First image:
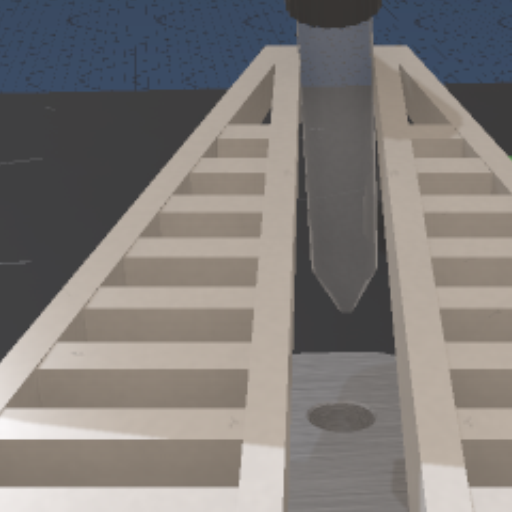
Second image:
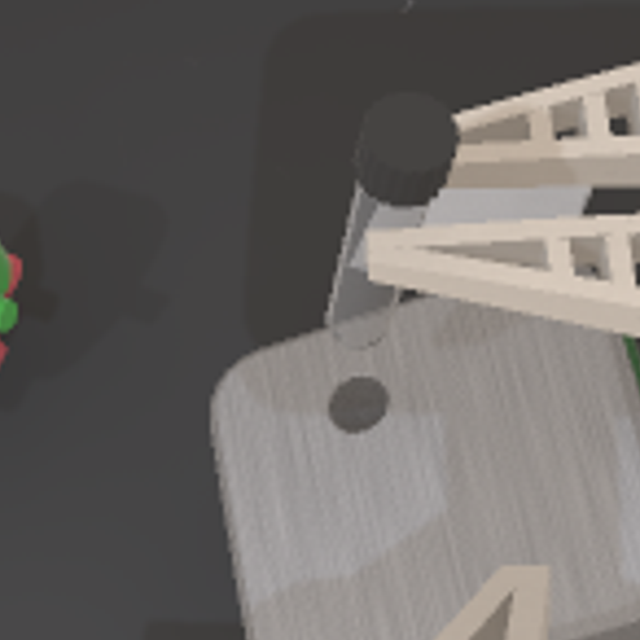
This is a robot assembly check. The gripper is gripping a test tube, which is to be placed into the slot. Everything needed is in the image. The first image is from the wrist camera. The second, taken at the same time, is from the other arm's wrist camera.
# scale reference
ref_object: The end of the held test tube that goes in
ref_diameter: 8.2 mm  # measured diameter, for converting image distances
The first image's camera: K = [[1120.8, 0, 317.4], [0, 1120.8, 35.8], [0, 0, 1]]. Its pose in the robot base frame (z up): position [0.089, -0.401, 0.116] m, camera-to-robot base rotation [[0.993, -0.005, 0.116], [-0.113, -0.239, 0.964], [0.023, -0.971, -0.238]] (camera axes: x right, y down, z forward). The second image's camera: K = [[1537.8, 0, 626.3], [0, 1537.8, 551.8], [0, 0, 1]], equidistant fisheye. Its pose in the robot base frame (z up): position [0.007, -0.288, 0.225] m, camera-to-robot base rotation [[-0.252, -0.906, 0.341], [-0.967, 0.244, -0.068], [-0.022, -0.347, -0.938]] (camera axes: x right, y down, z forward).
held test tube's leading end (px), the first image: [346, 307]
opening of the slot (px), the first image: [341, 415]
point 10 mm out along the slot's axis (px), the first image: [342, 342]
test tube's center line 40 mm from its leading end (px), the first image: [334, 33]
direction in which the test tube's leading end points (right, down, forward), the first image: [0.04, 0.86, 0.51]
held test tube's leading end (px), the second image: [352, 344]
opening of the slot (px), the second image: [357, 402]
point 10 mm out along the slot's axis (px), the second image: [335, 373]
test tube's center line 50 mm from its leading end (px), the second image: [410, 135]
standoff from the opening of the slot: 16.4 mm
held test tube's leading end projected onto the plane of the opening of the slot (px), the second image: [387, 395]
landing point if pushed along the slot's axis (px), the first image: [344, 431]

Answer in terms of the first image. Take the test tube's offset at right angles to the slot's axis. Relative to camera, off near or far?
Near

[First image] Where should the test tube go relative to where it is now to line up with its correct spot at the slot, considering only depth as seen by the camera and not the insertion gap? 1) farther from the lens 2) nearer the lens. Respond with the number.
1

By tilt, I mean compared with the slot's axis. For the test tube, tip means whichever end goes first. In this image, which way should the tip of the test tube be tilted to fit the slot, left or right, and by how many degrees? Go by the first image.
Left, 2 degrees

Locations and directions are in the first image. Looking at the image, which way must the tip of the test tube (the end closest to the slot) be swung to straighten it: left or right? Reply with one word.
left

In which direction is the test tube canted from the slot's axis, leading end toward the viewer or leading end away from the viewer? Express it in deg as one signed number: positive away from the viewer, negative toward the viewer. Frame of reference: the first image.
24

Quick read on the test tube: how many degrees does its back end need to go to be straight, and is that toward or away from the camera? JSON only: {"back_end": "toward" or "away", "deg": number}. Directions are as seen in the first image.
{"back_end": "away", "deg": 24}

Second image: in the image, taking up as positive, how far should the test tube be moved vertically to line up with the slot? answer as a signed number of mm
-0.9 mm

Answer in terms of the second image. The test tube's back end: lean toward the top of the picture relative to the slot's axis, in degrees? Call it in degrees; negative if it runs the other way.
0
